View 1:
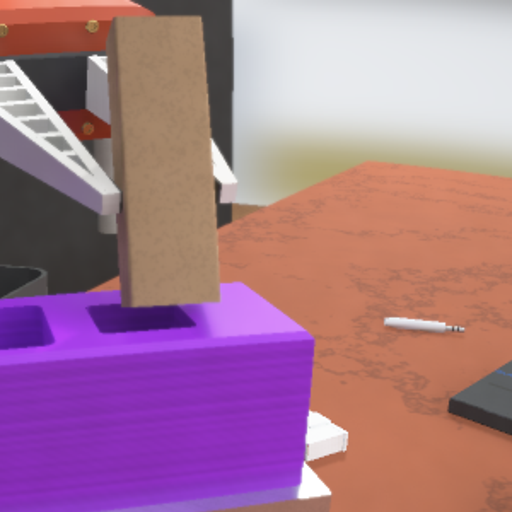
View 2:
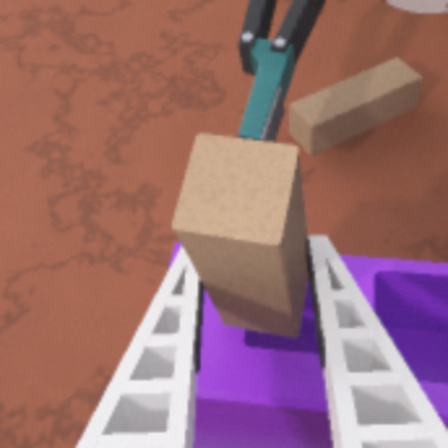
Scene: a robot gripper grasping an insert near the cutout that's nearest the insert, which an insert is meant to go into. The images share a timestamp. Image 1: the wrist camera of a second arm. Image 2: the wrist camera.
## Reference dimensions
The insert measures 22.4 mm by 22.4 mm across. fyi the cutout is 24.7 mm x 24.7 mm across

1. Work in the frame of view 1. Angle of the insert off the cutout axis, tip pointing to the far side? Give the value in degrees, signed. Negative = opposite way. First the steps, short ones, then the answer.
If it were straight, the insert would be seen about 73° from end-on
It's seen about 89° from end-on
Its back end leans 89 - 73 = 16° to the far side, so its tip points to the near side
Answer: -16

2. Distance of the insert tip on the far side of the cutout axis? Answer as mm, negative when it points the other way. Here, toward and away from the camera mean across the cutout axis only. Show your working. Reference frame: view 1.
View 1: tip at (169, 304), cutout at (139, 315)
View 2: tip at (267, 293), cutout at (290, 312)
Let g be the gap along the axis, d the offset away from view 1's camera, and s the offset to the right in view 1
s ≈ 7.7 mm
In view 1 it looks 2.9 mm out along the axis: 0.95 g + 0.3 d - 0.01 s = 2.9
In view 2 it looks 5.3 mm out along the axis: 0.53 g - 0.79 d + 0.31 s = 5.3
Solving: g = 3.5 mm, d = -1.3 mm
Answer: -1.3

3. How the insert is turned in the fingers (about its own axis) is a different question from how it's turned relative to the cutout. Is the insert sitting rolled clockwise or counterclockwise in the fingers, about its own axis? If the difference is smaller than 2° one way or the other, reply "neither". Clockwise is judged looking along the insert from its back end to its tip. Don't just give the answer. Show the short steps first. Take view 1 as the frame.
Across its tip, its midline runs from (125, 306) to (211, 302)
Square in the fingers, that would run from (128, 306) to (208, 302)
So it's rolled about 13° clockwise
Answer: Clockwise

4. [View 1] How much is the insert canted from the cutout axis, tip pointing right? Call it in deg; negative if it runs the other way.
+3

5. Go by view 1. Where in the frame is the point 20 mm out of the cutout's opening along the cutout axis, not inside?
(138, 240)

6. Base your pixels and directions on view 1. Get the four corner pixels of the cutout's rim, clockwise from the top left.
(84, 306), (172, 299), (198, 326), (101, 334)

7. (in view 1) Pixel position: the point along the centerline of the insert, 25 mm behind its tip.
(163, 207)

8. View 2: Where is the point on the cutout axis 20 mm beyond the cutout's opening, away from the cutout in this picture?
(289, 272)

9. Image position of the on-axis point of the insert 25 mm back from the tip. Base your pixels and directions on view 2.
(259, 264)

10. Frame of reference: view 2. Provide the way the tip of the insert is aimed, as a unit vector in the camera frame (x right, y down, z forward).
[0.11, 0.51, 0.85]

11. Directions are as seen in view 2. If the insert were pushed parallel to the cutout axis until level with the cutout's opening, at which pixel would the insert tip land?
(267, 300)

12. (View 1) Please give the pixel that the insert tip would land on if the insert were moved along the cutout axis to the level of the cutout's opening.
(169, 317)
